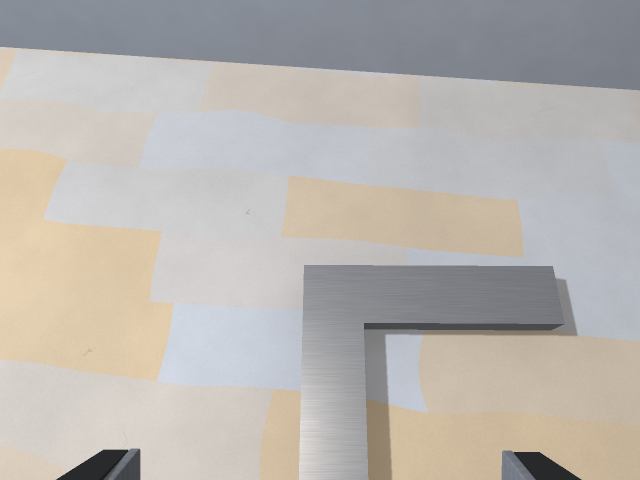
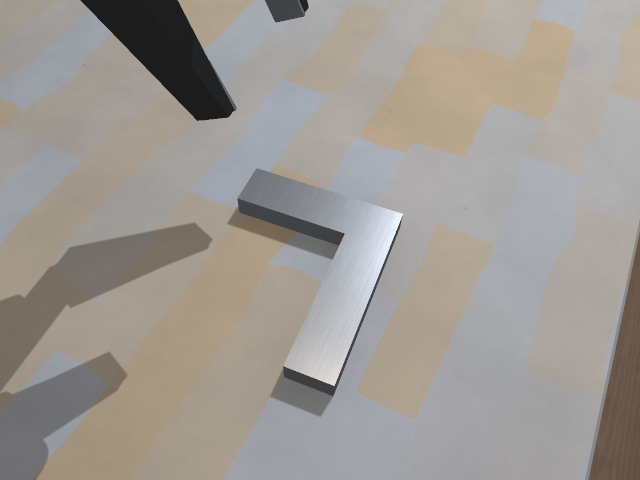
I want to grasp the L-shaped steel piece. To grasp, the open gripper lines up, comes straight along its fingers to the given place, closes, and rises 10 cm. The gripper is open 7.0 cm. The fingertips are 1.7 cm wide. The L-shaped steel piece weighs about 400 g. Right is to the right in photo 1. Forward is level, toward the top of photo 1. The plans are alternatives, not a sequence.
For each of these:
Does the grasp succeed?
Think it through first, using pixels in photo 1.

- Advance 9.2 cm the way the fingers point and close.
Open fingertips: (234, 356) and (411, 356)
Their height above the table: 1.0 cm
Way in: clear.
The fingers overlap it by 0.7 cm from their tips.
Width at the pads: 2.4 cm
Once gripped, the pads press on it head-on.
Weight: about 400 g
Center of mass: (394, 336)
The pads can hold that.
Answer: Yes.

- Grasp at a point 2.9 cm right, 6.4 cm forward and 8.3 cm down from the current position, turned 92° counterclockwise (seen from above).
Open fingertips: (384, 219) and (400, 383)
Their height above the table: 1.0 cm
Way in: clear.
The fingers overlap it by 0.6 cm from their tips.
Width at the pads: 2.4 cm
Once gripped, the pads press on it head-on.
Weight: about 400 g
Center of mass: (394, 336)
The pads can hold that.
Answer: Yes.

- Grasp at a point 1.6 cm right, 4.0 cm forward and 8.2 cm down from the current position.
Open fingertips: (273, 353) and (451, 354)
Their height above the table: 1.1 cm
Way in: clear.
The fingers overlap it by 0.5 cm from their tips.
Width at the pads: 2.4 cm
Once gripped, the pads press on it head-on.
Weight: about 400 g
Center of mass: (394, 336)
The pads can hold that.
Answer: Yes.

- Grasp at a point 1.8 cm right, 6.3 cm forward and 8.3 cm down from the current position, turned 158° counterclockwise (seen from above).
Open fingertips: (287, 266) and (446, 327)
Their height above the table: 1.0 cm
Way in: a finger hits the L-shaped steel piece at (457, 307).
Answer: No.

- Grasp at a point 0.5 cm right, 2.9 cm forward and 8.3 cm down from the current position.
Open fingertips: (244, 380) and (425, 381)
Their height above the table: 1.1 cm
Way in: clear.
The fingers overlap it by 0.6 cm from their tips.
Width at the pads: 2.4 cm
Once gripped, the pads press on it head-on.
Weight: about 400 g
Center of mass: (394, 336)
The pads can hold that.
Answer: Yes.

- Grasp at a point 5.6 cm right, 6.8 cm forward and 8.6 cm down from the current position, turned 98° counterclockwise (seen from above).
Open fingertips: (433, 214) and (475, 371)
Their height above the table: 0.8 cm
Way in: clear.
The fingers overlap it by 0.9 cm from their tips.
Width at the pads: 2.5 cm
Once gripped, the pads press on it head-on.
Weight: about 400 g
Center of mass: (394, 336)
The pads can hold that.
Answer: Yes.
